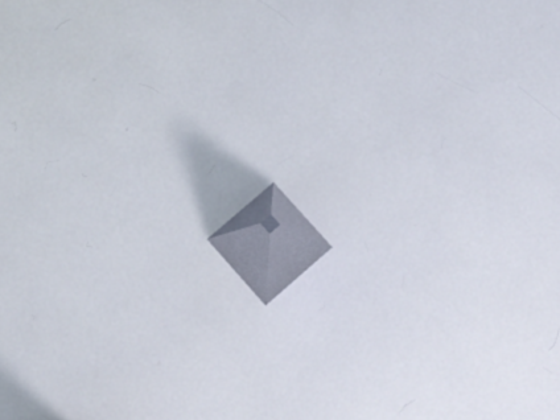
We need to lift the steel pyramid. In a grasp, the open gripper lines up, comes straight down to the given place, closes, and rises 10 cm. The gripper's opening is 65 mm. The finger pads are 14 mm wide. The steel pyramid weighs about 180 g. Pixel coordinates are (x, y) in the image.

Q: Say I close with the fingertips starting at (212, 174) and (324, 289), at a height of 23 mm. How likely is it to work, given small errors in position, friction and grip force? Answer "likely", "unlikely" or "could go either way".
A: could go either way
